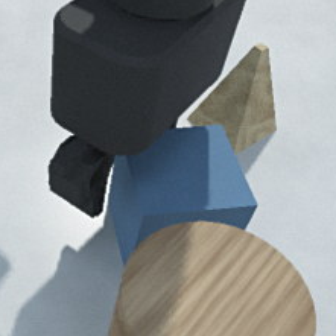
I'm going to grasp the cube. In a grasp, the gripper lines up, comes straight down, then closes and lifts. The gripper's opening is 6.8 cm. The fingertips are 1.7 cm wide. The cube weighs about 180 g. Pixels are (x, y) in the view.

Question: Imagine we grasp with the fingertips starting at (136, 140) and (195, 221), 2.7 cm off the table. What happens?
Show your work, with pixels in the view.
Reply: Way in: a finger hits the cube at (225, 179).
Answer: A finger hits the cube on the way in.
